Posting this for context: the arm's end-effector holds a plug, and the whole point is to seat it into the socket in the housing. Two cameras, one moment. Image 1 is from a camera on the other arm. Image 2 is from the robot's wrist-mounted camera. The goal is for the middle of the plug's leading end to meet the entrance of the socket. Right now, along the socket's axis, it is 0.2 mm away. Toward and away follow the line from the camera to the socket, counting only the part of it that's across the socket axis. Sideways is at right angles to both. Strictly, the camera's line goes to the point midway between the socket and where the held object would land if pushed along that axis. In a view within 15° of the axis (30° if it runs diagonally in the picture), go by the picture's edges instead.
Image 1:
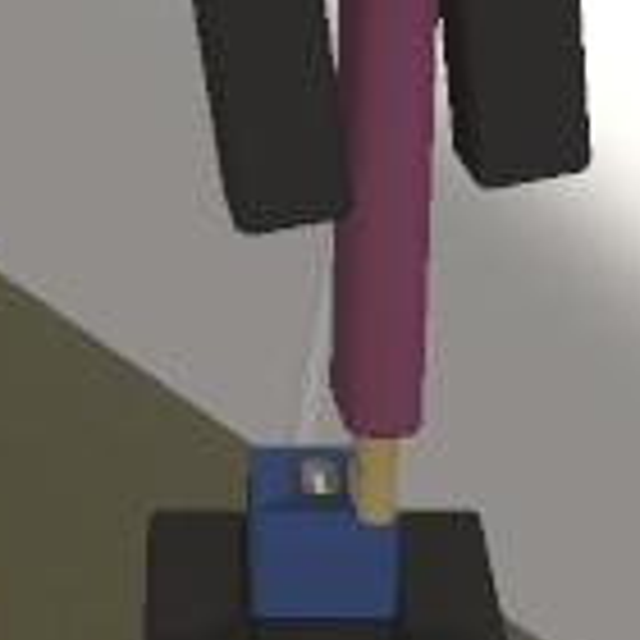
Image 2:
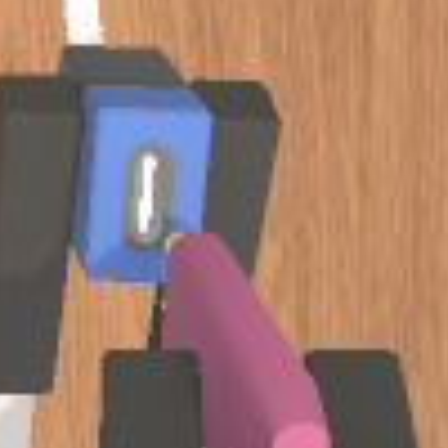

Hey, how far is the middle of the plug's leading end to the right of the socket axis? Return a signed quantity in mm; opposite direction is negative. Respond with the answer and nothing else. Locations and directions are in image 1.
3.7
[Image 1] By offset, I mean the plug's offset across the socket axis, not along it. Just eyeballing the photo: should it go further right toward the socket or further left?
It should go further left.
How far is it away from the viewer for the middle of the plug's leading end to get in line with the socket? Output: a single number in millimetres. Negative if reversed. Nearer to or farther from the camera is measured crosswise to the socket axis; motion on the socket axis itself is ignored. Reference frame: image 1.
6.8
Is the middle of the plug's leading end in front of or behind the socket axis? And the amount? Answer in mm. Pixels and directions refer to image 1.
6.8 mm in front
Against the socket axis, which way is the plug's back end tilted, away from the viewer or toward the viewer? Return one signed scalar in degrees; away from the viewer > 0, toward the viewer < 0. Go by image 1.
0
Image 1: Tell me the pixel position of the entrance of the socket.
(320, 476)
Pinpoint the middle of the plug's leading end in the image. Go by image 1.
(371, 506)
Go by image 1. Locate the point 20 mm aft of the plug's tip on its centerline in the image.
(380, 226)
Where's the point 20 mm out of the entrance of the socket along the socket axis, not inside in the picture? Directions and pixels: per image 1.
(326, 208)
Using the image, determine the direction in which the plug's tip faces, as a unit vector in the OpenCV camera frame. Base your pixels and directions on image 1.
[0.00, 0.94, 0.34]
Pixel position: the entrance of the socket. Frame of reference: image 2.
(148, 198)
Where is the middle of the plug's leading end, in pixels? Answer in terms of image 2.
(176, 274)
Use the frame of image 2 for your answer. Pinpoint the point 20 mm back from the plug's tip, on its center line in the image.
(224, 360)
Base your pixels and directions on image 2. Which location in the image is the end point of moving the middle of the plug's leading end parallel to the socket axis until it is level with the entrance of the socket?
(176, 273)
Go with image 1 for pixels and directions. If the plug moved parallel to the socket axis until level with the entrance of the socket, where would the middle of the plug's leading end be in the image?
(371, 508)
